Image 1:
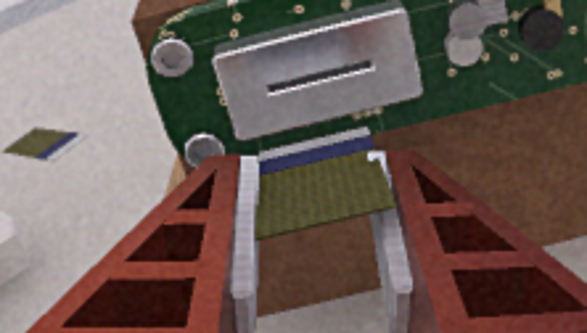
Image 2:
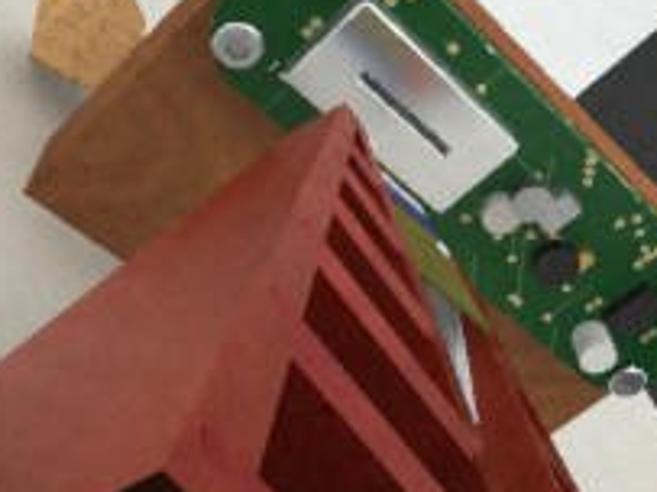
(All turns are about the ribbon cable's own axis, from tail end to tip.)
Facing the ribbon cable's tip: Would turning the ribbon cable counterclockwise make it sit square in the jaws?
Yes
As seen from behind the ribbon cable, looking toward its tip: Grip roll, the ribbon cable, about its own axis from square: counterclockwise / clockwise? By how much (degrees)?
Counterclockwise, 12°
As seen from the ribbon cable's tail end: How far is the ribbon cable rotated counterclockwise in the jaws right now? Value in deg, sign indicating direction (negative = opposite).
12
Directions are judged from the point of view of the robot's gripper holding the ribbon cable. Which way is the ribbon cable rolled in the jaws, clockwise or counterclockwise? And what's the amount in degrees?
Counterclockwise, 12°
